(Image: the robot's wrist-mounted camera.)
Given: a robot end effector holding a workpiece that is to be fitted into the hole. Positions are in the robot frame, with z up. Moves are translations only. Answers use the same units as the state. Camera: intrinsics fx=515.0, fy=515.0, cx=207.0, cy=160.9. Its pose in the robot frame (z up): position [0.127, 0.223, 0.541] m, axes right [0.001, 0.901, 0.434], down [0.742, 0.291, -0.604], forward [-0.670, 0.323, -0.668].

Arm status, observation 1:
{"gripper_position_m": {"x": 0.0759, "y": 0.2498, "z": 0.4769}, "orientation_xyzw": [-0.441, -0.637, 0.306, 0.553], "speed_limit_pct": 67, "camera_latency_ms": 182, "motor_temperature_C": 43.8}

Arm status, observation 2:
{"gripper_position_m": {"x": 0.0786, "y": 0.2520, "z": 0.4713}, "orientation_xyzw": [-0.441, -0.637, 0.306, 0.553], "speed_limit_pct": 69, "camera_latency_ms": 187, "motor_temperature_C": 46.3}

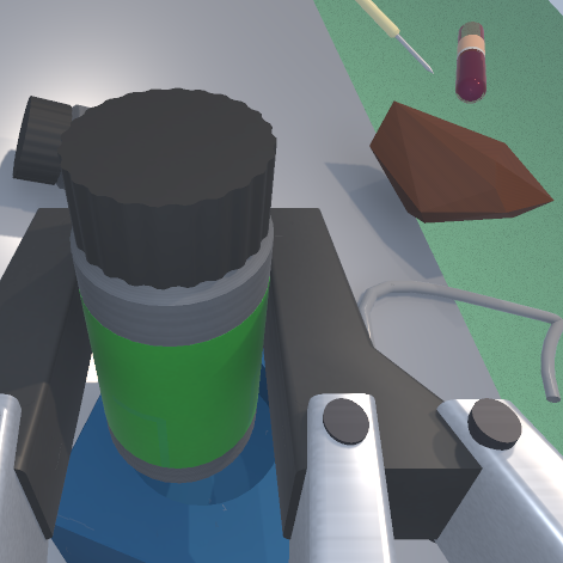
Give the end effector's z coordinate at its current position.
0.4713

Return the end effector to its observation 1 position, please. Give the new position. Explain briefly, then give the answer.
Now at {"x": 0.0786, "y": 0.2520, "z": 0.4713}
Move by {"x": -0.0027, "y": -0.0022, "z": 0.0056}
x: 0.0786 - 0.0027 = 0.0759
y: 0.2520 - 0.0022 = 0.2498
z: 0.4713 + 0.0056 = 0.4769
Final answer: {"x": 0.0759, "y": 0.2498, "z": 0.4769}

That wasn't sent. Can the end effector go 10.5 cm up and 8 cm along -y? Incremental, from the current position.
{"x": 0.0000, "y": -0.0800, "z": 0.1050}
